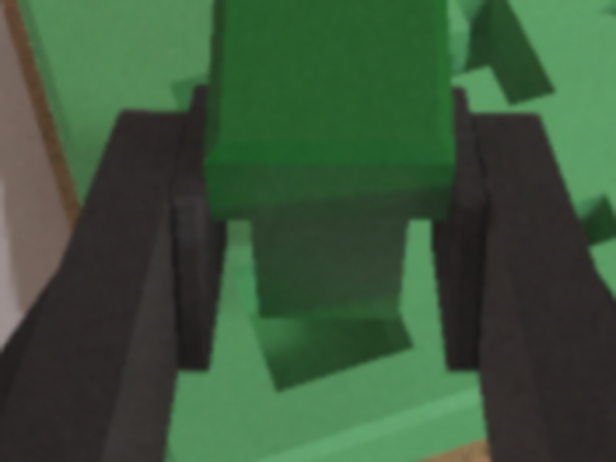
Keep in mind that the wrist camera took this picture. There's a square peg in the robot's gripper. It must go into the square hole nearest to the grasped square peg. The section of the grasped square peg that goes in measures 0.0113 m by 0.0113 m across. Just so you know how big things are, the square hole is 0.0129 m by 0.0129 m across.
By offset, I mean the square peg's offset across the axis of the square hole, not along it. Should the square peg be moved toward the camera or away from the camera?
away from the camera

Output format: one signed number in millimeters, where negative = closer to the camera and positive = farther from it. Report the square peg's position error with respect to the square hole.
-0.7

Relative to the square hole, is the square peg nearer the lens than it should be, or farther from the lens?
Nearer

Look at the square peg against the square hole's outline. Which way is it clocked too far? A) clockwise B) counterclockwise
A
